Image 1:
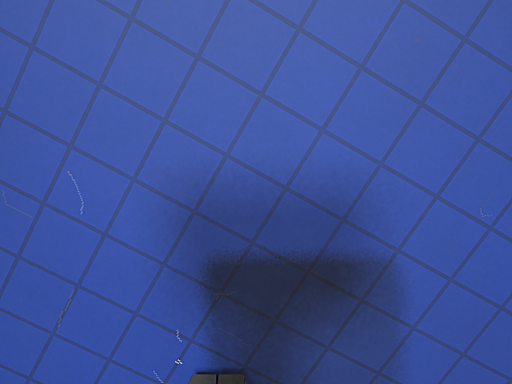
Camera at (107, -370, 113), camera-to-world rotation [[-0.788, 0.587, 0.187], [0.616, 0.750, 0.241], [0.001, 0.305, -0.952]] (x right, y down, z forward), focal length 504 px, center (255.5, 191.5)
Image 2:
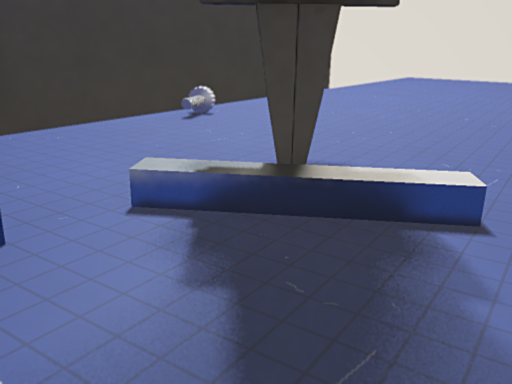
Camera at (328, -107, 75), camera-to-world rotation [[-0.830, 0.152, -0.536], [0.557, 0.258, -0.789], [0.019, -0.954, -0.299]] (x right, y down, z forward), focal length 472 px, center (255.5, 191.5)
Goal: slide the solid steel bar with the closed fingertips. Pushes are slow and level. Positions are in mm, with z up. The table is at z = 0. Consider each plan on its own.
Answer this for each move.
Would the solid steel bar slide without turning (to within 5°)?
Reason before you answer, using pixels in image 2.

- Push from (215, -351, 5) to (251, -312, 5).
Center of mass: (300, 189)
Path: (180, 167) to (146, 195)
Looking along the push, its line passes 72 mm right of the center of mass.
Pushing on the right turns it counterclockwise.
Answer: No

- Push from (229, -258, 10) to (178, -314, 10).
Center of mass: (300, 189)
Path: (247, 211) to (269, 166)
Looking along the push, its line passes 20 mm left of the center of mass.
Pushing on the left turns it clockwise.
Answer: No

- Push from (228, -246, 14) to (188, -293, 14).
Center of mass: (300, 189)
Path: (266, 209) to (277, 168)
Looking along the push, its line passes 12 mm left of the center of mass.
Pushing on the left turns it clockwise.
Answer: No

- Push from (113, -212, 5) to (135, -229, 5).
Center of mass: (300, 189)
Path: (510, 207) to (448, 204)
The line of the push goes through the center of mass.
That leaves almost no lever to turn it.
Answer: Yes

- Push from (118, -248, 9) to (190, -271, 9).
Center of mass: (300, 189)
Path: (438, 180) to (302, 189)
Looking along the push, its line passes 1 mm left of the center of mass.
The fingertip meets that side 67° from head-on, so it slides along it, and the force ends up left of the center of mass.
That turns it clockwise.
Answer: No
